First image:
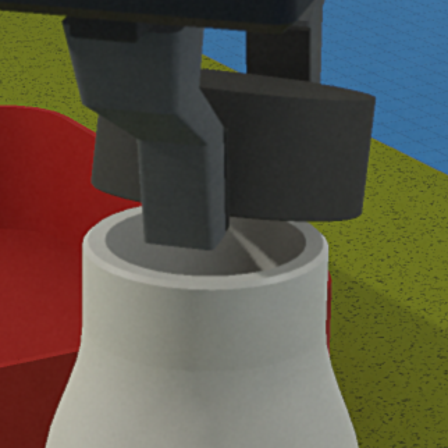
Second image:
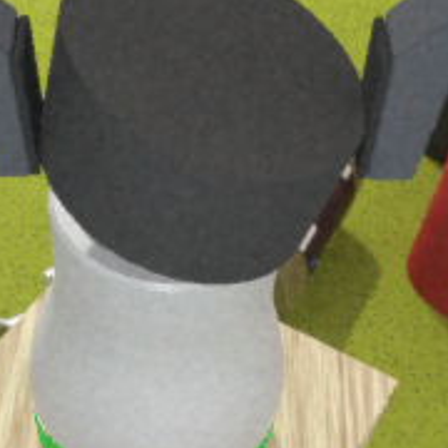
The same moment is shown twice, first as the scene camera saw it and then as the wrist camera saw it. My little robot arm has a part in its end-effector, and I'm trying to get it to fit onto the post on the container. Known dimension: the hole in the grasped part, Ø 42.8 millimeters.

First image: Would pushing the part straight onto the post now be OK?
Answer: Not yet. Tilt the part's upper end 5° left and 12° closer to the camera, pivoting on its leading end. Move the part 3 mm left. Then push it straight on.
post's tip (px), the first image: (205, 239)
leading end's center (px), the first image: (226, 198)
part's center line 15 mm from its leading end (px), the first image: (236, 110)
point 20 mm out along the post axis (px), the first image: (207, 127)
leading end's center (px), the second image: (179, 172)
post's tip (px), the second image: (170, 197)
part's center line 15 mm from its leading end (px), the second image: (210, 88)
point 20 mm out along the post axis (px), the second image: (178, 83)
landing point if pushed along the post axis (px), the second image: (176, 211)
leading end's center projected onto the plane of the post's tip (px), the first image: (225, 239)
